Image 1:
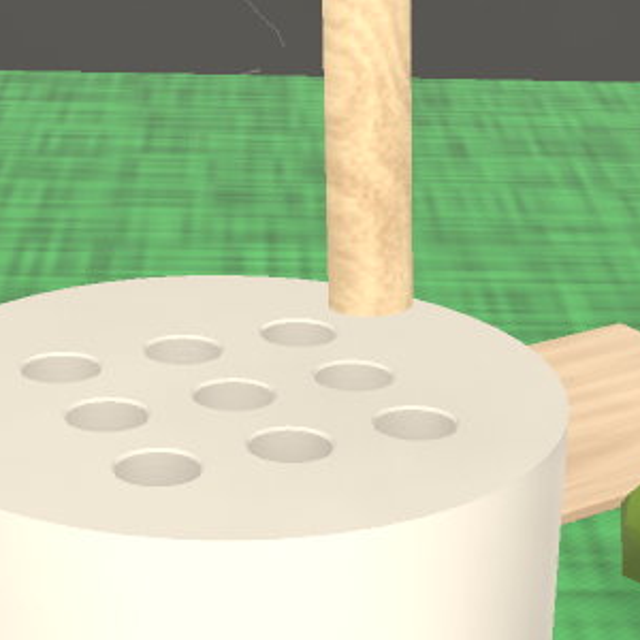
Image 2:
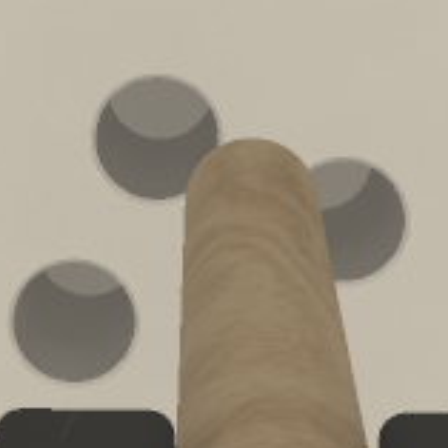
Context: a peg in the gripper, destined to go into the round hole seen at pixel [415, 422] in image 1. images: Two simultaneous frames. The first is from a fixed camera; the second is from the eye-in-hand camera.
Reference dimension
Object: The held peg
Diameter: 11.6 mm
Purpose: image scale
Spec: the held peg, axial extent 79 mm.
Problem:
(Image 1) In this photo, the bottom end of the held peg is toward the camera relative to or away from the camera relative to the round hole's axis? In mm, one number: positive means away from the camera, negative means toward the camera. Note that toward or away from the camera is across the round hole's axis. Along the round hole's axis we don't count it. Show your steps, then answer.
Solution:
Tip at [370, 304], round hole at [415, 422]
Gap along the axis ≈ 19.7 mm
Pushed straight in, it lands at [366, 435]
Its miss has a component of 14.5 px toward the camera
Scale that way ≈ 2.76 px/mm
Offset = 14.5 / 2.76 = 5.3 mm
Answer: -5.3
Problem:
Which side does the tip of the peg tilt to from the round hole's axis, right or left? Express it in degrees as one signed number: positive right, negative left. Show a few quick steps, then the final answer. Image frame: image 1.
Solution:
Tip at [370, 304]
30 mm back along its center line: [367, 88]
If it were straight, that would be at [377, 91]
The difference has a component of 10.4 px left
At about 7.52 px/mm, that's 10.4 / 7.52 = 1.4 mm
Its back end leans asin(1.4 / 30) = 3° that way, so its tip points right
Answer: 3
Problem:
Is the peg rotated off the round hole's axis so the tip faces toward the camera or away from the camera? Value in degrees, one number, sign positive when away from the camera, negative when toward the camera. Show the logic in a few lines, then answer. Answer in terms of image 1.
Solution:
Tip at [370, 304]
30 mm back along its center line: [367, 88]
If it were straight, that would be at [377, 91]
The difference has a component of 2.9 px away from the camera
At about 1.85 px/mm, that's 2.9 / 1.85 = 1.6 mm
Its back end leans asin(1.6 / 30) = 3° that way, so its tip points toward the camera
Answer: -3
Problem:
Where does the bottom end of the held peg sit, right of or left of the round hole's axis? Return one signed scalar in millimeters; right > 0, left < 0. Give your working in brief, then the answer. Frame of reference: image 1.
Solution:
Tip at [370, 304], round hole at [415, 422]
Gap along the axis ≈ 19.7 mm
Pushed straight in, it lands at [366, 435]
Its miss has a component of 48.8 px left
Scale that way ≈ 7.0 px/mm
Offset = 48.8 / 7.0 = 7.0 mm
Answer: -7.0
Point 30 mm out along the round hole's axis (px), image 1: [424, 223]
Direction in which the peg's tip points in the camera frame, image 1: [0.01, 0.94, 0.34]
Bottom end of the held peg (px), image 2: [251, 202]
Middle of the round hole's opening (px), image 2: [157, 139]
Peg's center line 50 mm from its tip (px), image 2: [267, 404]
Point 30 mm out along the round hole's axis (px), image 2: [153, 199]
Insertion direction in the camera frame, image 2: [-0.02, -0.10, 0.99]
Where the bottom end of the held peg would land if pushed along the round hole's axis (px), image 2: [244, 163]
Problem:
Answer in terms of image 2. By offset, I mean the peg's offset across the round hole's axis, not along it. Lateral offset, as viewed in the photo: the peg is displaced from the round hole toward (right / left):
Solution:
Right
